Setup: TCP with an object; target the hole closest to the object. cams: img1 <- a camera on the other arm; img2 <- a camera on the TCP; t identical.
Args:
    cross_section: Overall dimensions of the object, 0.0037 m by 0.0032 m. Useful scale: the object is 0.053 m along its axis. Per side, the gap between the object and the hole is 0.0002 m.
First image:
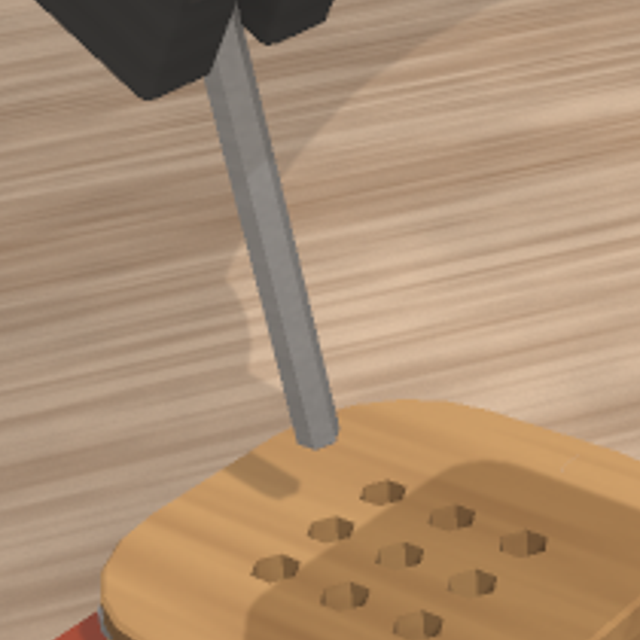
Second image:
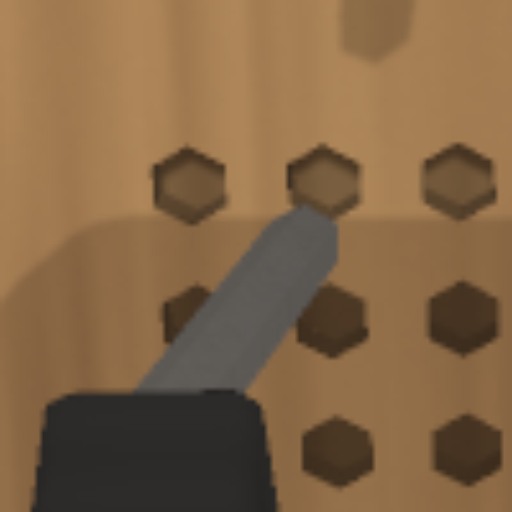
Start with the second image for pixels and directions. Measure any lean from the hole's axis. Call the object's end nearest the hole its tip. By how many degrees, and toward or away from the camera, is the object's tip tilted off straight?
3 degrees, toward the camera.
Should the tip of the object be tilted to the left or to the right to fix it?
The tip should be tilted to the left.
